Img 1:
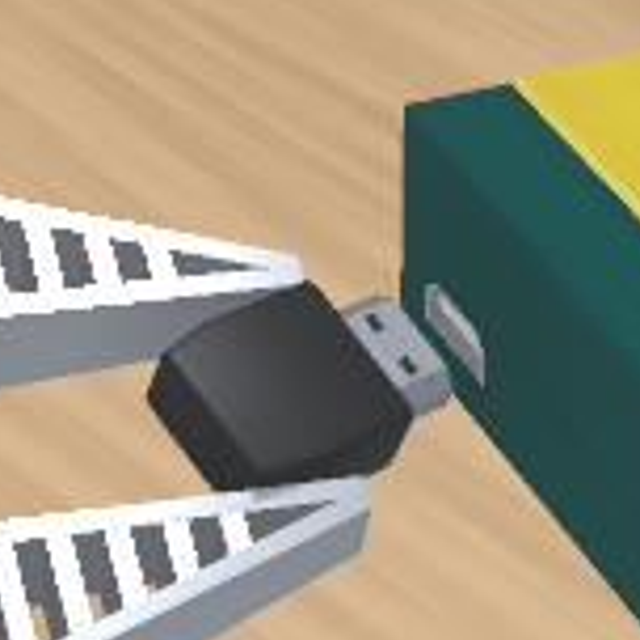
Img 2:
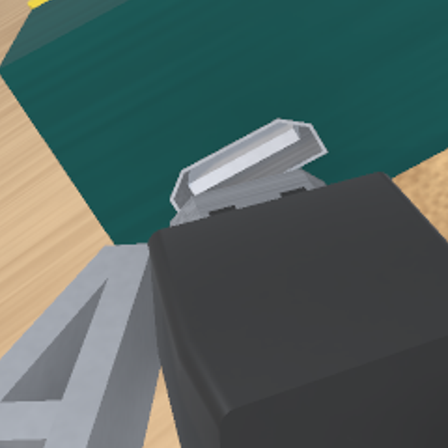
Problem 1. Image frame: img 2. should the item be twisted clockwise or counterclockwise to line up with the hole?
counterclockwise

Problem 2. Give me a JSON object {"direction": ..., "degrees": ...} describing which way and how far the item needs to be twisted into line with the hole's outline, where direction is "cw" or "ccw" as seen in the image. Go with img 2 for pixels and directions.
{"direction": "ccw", "degrees": 25}

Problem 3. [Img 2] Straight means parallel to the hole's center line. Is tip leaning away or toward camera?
away

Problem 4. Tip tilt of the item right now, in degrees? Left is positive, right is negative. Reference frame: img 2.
+14°

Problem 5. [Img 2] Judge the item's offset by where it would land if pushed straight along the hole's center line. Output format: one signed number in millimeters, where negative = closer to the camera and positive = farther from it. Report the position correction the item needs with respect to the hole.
-0.7
